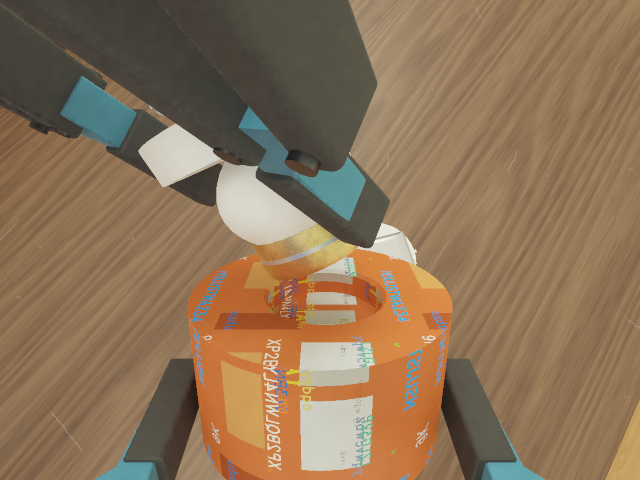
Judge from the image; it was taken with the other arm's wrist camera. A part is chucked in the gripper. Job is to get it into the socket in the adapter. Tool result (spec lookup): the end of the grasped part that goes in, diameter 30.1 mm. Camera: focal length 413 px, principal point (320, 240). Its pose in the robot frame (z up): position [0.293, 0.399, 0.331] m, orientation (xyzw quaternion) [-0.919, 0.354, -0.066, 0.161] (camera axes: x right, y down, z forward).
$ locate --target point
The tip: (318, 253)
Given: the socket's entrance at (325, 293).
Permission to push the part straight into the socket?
Not yet. Tilt the part's tail end 24° to the right and 3° nearer to the camera, pivoting on its tip. Shift the part 2 mm to the right and 2 mm nearer to the camera. Then slide it straight in.

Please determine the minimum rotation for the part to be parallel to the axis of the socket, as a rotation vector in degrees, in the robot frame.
[13, 9, -19]

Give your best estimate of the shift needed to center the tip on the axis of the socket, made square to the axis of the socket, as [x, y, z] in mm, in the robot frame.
[0.7, -2.2, 1.4]

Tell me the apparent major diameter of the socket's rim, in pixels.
115

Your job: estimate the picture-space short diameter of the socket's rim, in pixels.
53

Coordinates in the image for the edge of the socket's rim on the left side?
(268, 292)

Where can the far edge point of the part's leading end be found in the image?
(319, 239)

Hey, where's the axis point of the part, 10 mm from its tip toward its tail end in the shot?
(303, 221)

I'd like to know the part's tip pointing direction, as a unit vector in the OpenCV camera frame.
[0.41, 0.88, 0.25]

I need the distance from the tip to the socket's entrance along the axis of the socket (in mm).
11

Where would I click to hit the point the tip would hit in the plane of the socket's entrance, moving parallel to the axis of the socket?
(318, 290)
